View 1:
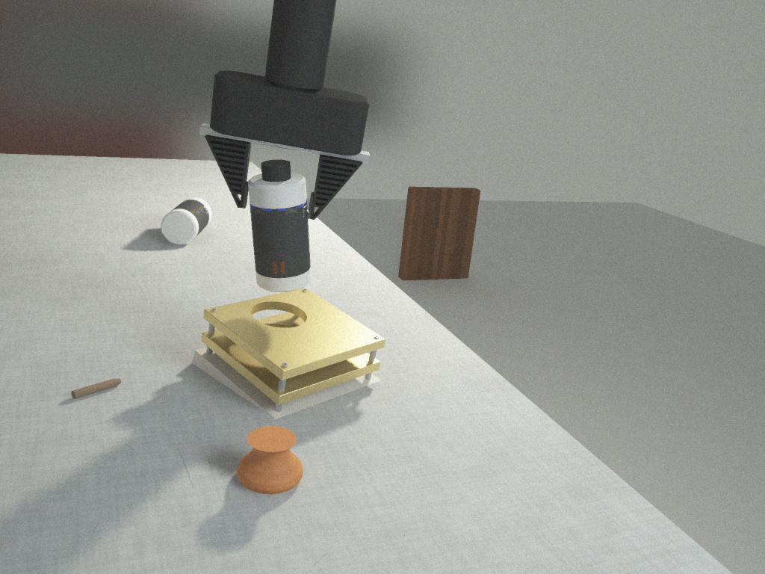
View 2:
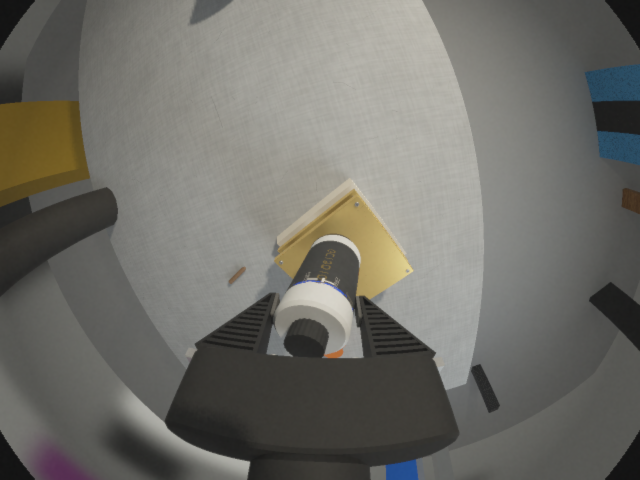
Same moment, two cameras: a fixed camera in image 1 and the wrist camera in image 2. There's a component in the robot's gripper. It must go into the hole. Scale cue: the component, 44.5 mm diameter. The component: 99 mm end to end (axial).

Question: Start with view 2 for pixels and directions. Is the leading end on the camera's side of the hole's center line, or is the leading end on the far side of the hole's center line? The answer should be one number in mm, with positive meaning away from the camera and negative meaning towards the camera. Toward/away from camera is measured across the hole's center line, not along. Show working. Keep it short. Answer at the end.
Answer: View 2: leading end at (334, 257), hole at (333, 255)
View 1: leading end at (284, 282), hole at (279, 314)
Let g be the gap along the axis, d the offset away from view 2's camera, and s the offset to the right in view 2
s ≈ 1.5 mm
In view 2 it looks 2.4 mm out along the axis: 0.49 g + 0.87 d - 0.01 s = 2.4
In view 1 it looks 26.4 mm out along the axis: 0.89 g - 0.45 d + 0.05 s = 26.4
Solving: g = 24.1 mm, d = -10.8 mm
Answer: -10.8

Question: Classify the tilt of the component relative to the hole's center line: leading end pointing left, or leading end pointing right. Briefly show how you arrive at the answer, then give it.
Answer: Leading end at (334, 257)
50 mm back along its center line: (323, 292)
If it were straight, that would be at (337, 294)
The difference has a component of 14.2 px left
At about 1.48 px/mm, that's 14.2 / 1.48 = 9.6 mm
Its back end leans asin(9.6 / 50) = 11° that way, so its leading end points right
Answer: Right

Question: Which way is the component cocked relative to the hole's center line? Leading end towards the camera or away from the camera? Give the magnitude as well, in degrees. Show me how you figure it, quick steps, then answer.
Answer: Leading end at (334, 257)
50 mm back along its center line: (323, 292)
If it were straight, that would be at (337, 294)
The difference has a component of 1.9 px towards the camera
At about 1.14 px/mm, that's 1.9 / 1.14 = 1.7 mm
Its back end leans asin(1.7 / 50) = 2° that way, so its leading end points away from the camera
Answer: Away, 2 degrees
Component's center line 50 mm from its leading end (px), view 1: (280, 224)
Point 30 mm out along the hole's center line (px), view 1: (283, 281)
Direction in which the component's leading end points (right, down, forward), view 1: [0.01, 0.92, 0.40]
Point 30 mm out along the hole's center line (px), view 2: (334, 272)
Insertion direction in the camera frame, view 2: [0.02, -0.44, 0.90]
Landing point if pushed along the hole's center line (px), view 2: (333, 245)
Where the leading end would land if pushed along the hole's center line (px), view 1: (280, 308)
